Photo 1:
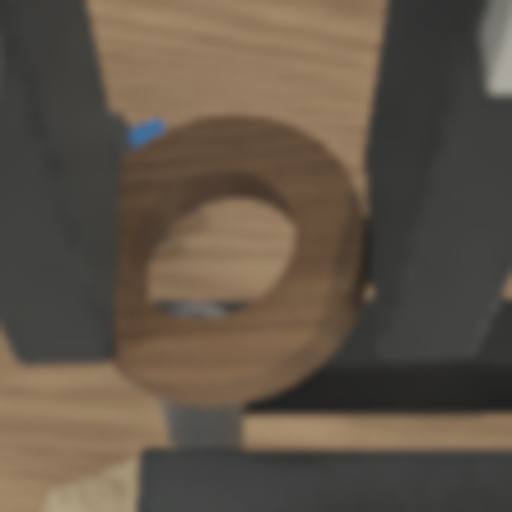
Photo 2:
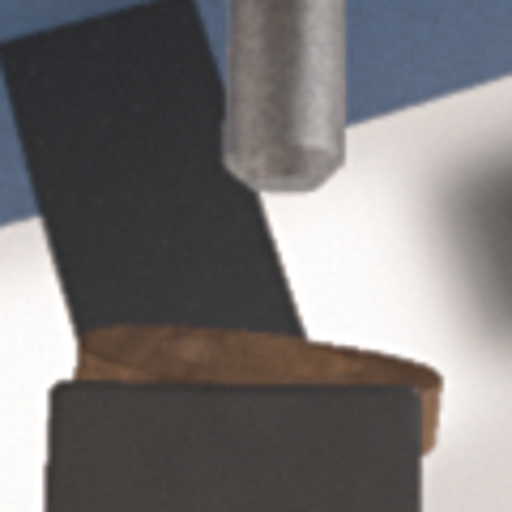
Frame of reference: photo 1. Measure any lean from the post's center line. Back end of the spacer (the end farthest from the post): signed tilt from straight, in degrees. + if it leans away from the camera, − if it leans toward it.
7°
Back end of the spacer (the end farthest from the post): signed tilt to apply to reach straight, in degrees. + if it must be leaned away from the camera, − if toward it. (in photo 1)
-7°
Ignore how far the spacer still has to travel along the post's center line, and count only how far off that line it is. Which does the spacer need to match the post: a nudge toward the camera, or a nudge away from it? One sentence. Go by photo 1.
It needs a nudge toward the camera.
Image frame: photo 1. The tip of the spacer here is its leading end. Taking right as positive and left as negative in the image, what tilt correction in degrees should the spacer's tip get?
-13°
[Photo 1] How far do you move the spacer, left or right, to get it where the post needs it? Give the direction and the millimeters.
4 mm left
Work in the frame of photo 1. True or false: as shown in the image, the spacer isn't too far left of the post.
True
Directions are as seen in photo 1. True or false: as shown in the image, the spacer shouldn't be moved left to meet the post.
False
